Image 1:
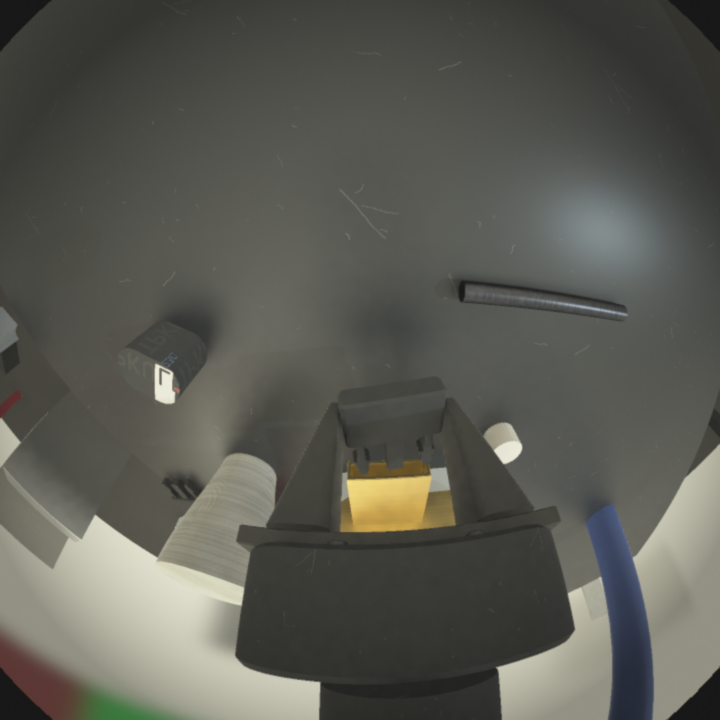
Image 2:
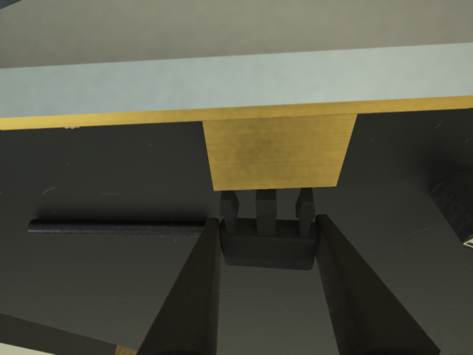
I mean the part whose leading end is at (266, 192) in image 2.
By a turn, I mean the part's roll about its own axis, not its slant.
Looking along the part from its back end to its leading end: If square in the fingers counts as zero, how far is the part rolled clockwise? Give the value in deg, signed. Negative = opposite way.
-7
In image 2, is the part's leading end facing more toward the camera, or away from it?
Toward
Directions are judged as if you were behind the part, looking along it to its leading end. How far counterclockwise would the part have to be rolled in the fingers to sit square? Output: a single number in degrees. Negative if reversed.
-7
